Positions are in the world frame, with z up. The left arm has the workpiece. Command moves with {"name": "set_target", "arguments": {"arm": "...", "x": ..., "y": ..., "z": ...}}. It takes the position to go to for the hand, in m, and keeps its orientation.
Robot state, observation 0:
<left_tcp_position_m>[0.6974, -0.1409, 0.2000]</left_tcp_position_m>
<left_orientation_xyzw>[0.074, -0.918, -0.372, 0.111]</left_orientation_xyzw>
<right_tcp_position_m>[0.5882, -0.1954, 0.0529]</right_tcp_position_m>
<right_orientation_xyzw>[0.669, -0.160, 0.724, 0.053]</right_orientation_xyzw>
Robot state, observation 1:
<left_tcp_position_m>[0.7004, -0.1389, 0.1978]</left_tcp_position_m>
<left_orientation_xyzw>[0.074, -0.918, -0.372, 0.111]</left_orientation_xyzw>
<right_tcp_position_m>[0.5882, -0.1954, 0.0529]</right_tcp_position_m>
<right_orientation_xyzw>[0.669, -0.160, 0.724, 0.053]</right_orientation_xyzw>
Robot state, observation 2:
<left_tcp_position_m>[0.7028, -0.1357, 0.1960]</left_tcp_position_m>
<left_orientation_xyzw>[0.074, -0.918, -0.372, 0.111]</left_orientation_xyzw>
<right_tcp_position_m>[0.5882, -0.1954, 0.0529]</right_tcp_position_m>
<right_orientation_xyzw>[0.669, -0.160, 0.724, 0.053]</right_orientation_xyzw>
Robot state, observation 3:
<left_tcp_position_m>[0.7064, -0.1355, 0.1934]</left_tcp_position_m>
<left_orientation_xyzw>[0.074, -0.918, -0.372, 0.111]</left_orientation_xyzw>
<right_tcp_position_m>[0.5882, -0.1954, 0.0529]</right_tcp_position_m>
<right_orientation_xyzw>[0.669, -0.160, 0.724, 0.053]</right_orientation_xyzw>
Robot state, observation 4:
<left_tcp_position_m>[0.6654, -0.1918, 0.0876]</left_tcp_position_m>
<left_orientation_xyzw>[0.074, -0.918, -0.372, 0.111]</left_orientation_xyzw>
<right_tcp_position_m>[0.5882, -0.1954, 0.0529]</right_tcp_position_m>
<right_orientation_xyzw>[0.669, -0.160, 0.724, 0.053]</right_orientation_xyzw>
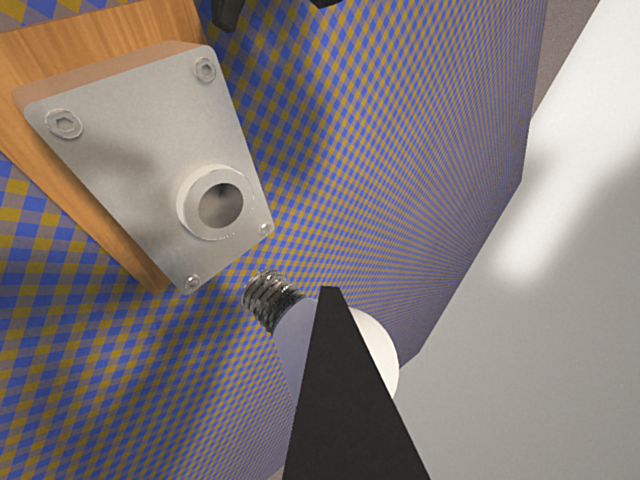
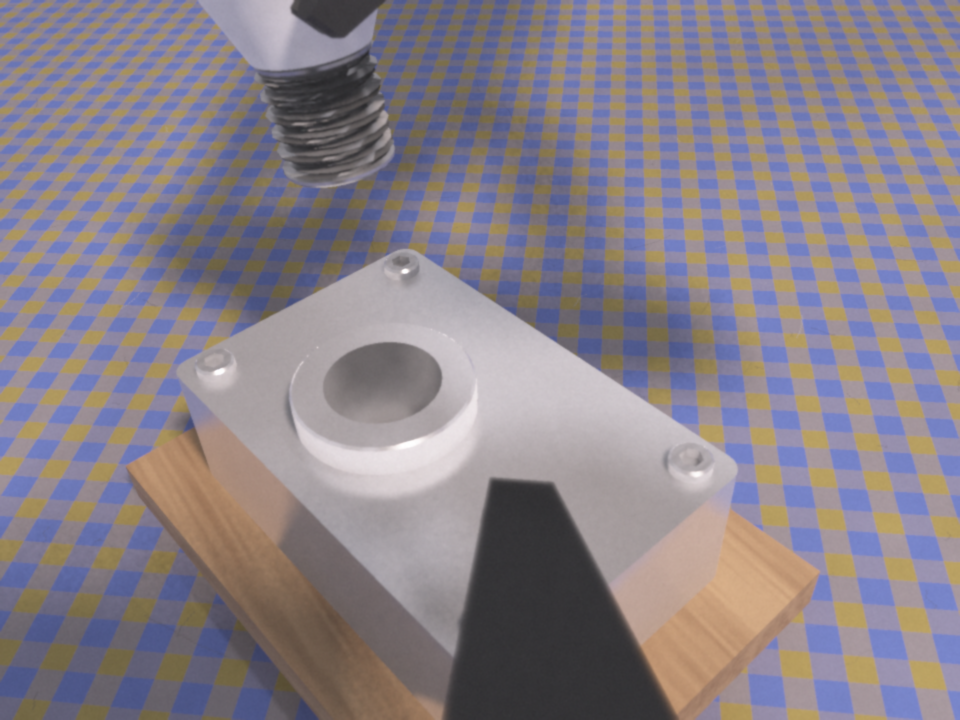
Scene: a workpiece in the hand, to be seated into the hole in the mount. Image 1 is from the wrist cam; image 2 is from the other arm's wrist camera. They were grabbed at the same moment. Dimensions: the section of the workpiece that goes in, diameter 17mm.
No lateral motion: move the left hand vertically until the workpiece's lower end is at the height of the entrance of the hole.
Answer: {"name": "set_target", "arguments": {"arm": "left", "x": 0.6654, "y": -0.1918, "z": 0.0614}}
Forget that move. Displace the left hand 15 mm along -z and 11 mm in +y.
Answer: {"name": "set_target", "arguments": {"arm": "left", "x": 0.6654, "y": -0.1808, "z": 0.0726}}
